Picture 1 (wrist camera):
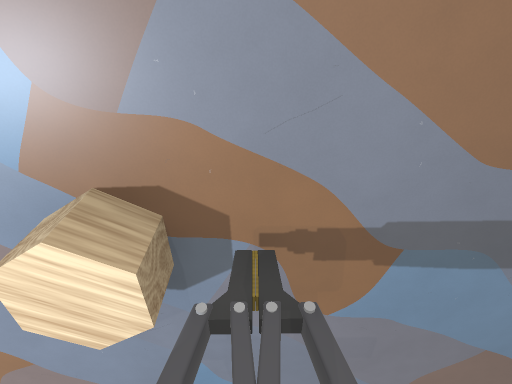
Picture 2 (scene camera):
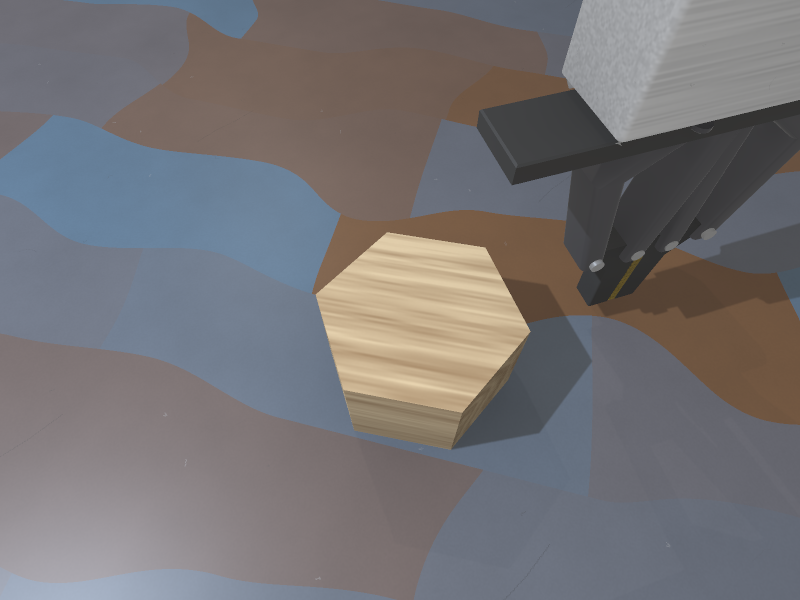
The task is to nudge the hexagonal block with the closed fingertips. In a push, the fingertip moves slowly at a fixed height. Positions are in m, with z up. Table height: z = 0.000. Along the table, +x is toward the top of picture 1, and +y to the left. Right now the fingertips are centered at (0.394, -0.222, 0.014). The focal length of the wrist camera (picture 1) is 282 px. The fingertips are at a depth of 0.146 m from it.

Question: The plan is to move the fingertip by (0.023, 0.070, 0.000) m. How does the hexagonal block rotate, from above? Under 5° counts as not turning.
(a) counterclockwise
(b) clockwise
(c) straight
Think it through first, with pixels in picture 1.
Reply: The push goes from (255, 257) to (105, 222).
In picture 1, it goes mostly left.
The center of mass is at (96, 269). Projected to the push's height, it's at (101, 260).
The push's line passes above the center of mass.
Pushing left, above the center of mass, turns it counterclockwise.
Answer: a

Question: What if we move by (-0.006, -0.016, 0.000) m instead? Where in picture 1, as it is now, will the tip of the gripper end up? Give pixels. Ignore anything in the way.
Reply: (284, 264)
